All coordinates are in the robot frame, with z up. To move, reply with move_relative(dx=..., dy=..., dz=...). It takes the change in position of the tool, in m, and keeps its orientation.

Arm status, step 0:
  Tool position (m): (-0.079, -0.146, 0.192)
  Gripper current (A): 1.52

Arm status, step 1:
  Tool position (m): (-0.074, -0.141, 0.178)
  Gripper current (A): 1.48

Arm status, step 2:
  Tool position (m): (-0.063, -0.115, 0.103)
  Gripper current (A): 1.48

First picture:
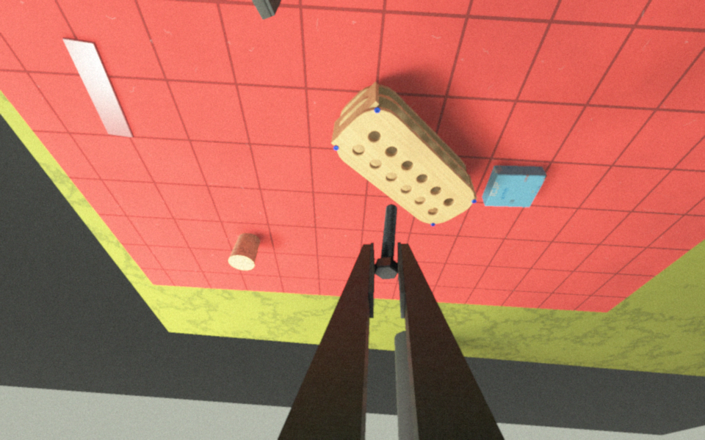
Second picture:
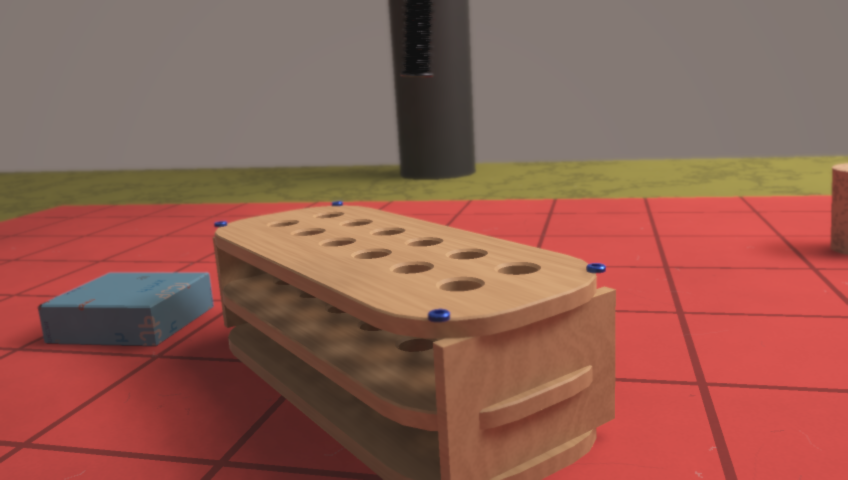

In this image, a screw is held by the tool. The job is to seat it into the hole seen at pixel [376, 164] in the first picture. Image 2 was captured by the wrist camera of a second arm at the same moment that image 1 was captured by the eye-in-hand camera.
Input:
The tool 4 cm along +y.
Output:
move_relative(dx=0.000, dy=0.040, dz=0.000)
